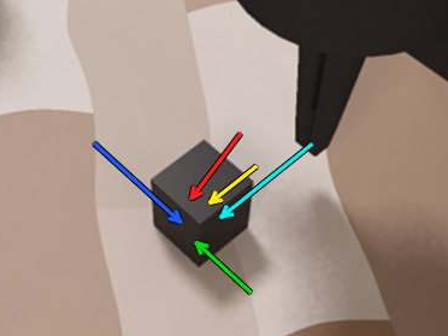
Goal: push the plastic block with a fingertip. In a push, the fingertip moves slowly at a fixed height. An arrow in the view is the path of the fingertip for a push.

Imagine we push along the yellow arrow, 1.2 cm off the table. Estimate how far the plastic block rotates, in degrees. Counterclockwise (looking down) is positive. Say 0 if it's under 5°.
0
